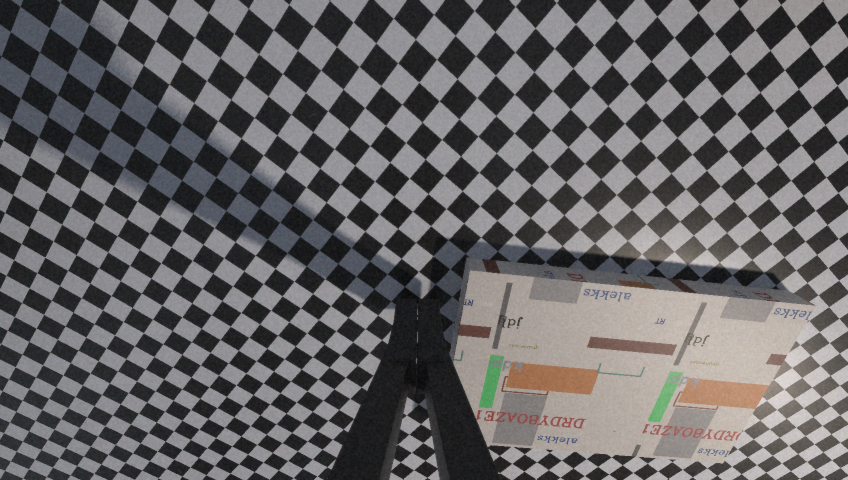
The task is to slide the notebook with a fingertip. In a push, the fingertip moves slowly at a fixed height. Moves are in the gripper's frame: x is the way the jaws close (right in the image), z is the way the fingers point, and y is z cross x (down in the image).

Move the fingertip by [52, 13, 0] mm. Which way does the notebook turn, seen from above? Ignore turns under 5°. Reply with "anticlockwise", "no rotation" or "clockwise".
no rotation
